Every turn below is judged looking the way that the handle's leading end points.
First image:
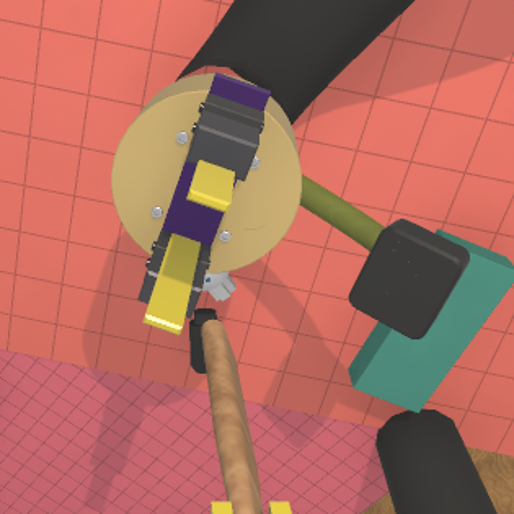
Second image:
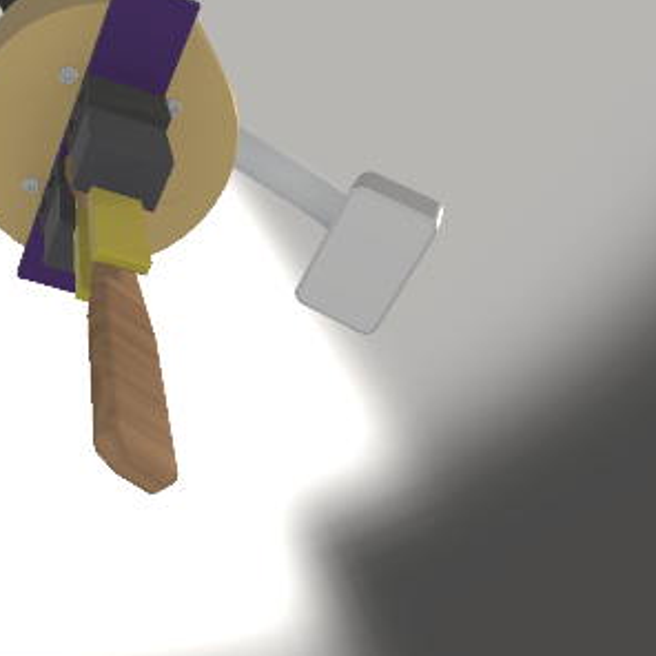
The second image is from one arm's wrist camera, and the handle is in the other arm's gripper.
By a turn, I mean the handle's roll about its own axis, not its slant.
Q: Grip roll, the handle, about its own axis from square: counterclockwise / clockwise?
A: Counterclockwise
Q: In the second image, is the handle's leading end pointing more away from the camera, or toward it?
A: Toward
